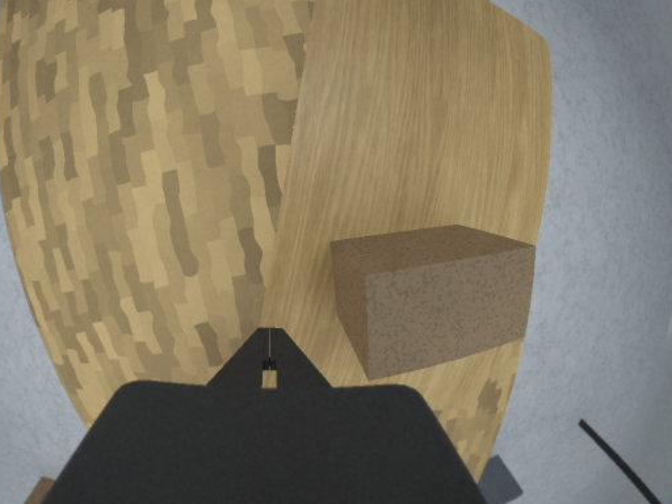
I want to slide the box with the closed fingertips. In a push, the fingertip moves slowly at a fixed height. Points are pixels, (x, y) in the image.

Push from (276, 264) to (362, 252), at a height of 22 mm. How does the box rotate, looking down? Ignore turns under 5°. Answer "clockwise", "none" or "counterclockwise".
clockwise
